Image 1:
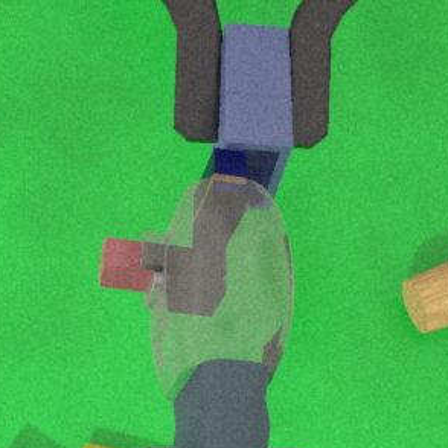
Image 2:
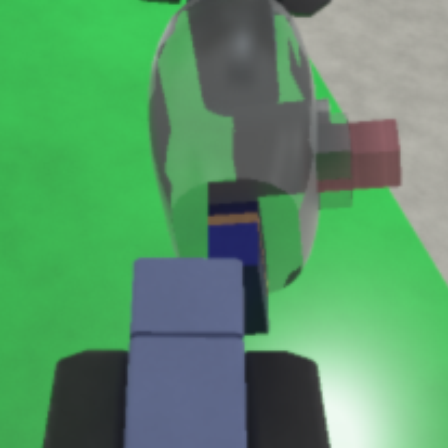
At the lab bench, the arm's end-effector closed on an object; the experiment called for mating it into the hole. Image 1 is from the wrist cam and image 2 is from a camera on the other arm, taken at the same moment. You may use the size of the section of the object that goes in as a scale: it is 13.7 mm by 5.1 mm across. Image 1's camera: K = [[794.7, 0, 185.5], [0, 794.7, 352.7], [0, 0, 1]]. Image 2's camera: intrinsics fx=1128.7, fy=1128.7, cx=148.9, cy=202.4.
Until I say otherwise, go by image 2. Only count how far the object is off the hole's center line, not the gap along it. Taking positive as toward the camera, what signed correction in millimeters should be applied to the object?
-1 mm

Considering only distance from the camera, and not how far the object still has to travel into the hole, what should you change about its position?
Move it farther from the camera

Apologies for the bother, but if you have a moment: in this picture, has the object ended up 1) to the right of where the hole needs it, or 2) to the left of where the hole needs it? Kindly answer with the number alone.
1

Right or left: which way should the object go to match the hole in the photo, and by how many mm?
Left, 5 mm

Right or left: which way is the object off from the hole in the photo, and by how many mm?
Right, 5 mm
